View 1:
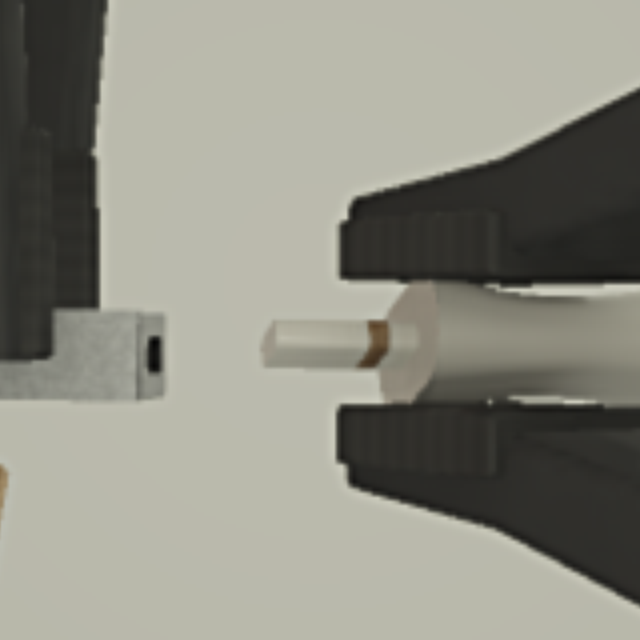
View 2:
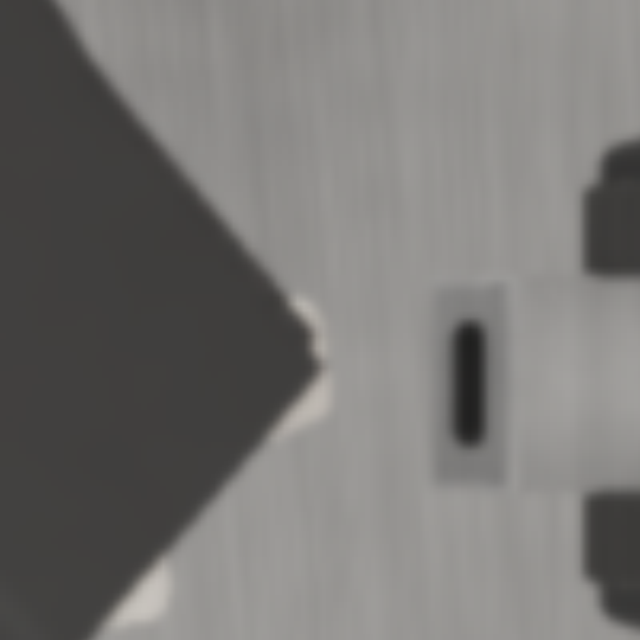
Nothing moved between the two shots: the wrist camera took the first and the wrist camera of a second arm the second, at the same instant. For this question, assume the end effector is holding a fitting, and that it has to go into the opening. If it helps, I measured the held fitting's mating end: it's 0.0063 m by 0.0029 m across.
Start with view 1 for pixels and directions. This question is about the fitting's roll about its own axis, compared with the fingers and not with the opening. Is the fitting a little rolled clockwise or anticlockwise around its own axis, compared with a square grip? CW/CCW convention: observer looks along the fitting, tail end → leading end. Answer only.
Clockwise
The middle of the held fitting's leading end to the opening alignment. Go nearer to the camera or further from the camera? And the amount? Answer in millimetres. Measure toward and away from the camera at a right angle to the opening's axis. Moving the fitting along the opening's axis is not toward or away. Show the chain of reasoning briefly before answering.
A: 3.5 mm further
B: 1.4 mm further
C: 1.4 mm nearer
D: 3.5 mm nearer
View 1: leading end at (268, 344), opening at (154, 355)
View 2: leading end at (310, 355), opening at (468, 384)
Let g be the gap along the axis, d the offset away from view 1's camera, and s the offset downward in view 1
s ≈ -1.1 mm
In view 1 it looks 10.0 mm out along the axis: 0.98 g + 0.21 d = 10.0
In view 2 it looks -1.4 mm across the axis (down is positive): 1.0 d - 0.01 s = -1.4
Solving: g = 10.5 mm, d = -1.4 mm
=> B
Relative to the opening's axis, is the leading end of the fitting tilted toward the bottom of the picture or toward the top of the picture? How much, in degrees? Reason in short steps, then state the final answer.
Leading end at (268, 344)
30 mm back along its center line: (582, 348)
If it were straight, that would be at (613, 347)
The difference has a component of 0.5 px toward the bottom of the picture
At about 11.17 px/mm, that's 0.5 / 11.17 = 0.0 mm
Its tail end leans asin(0.0 / 30) = 0° that way
=> 0°
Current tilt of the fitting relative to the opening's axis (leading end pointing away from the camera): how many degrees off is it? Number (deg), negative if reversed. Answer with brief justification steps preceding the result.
If it were straight, the fitting would be seen about 82° from end-on
It's seen about 103° from end-on
Its tail end leans 103 - 82 = 21° further from the camera, so its leading end points nearer to the camera
=> -21
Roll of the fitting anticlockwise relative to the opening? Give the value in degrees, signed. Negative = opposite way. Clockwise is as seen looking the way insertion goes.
-22
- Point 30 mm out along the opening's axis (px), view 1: (490, 359)
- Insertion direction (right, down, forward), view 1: [-0.99, -0.01, 0.11]
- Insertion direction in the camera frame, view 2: [0.81, 0.00, 0.59]
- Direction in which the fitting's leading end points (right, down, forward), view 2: [0.75, -0.36, 0.55]
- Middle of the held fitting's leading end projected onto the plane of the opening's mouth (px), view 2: (481, 356)
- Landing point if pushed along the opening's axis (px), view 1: (151, 343)
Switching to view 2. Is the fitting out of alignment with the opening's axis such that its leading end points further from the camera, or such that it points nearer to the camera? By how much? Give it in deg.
0°
